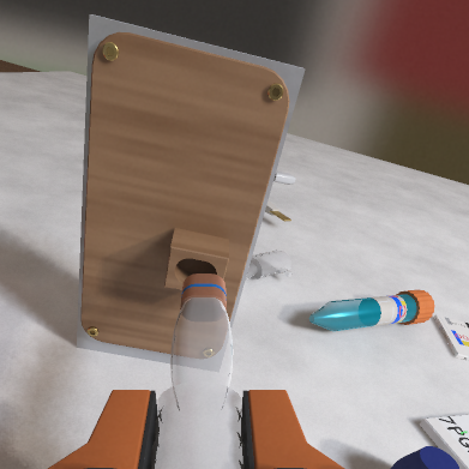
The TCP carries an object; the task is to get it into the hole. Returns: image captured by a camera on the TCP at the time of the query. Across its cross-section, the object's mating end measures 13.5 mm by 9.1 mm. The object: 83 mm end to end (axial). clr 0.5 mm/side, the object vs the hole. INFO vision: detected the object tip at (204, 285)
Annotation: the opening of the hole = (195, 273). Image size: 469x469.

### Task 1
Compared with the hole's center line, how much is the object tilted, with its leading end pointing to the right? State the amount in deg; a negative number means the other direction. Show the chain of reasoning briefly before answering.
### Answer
Leading end at (204, 285)
50 mm back along its center line: (200, 398)
If it were straight, that would be at (196, 394)
The difference has a component of 4.5 px to the right
At about 4.51 px/mm, that's 4.5 / 4.51 = 1.0 mm
Its tail end leans asin(1.0 / 50) = 1° that way, so its leading end points to the left
Final answer: -1

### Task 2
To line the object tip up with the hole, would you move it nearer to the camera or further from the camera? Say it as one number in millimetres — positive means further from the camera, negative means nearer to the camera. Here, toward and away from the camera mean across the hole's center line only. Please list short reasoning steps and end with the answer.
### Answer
Leading end at (204, 285), hole at (195, 273)
Gap along the axis ≈ 12.7 mm
Pushed straight in, it lands at (205, 267)
Its miss has a component of 6.4 px nearer to the camera
Scale that way ≈ 2.66 px/mm
Offset = 6.4 / 2.66 = 2.4 mm
Final answer: 2.4

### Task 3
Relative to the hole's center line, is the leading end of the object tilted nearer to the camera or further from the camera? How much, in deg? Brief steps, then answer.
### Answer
Leading end at (204, 285)
50 mm back along its center line: (200, 398)
If it were straight, that would be at (196, 394)
The difference has a component of 3.2 px further from the camera
At about 3.33 px/mm, that's 3.2 / 3.33 = 1.0 mm
Its tail end leans asin(1.0 / 50) = 1° that way, so its leading end points nearer to the camera
Final answer: 1° nearer

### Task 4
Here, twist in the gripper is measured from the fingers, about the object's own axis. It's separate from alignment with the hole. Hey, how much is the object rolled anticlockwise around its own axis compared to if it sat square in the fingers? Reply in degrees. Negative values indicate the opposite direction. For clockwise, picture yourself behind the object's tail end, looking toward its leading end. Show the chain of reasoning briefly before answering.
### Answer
Across its leading end, its midline runs from (184, 285) to (224, 285)
Square in the fingers, that would run from (184, 285) to (224, 285)
So it's rolled about 0°
Final answer: 0

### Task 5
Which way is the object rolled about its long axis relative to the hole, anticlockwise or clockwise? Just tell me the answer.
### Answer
anticlockwise

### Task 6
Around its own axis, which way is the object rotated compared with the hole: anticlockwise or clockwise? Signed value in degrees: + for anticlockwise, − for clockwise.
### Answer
12
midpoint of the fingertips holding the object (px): (199, 410)
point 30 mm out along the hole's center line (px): (190, 321)
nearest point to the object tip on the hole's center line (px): (193, 291)
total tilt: 2°
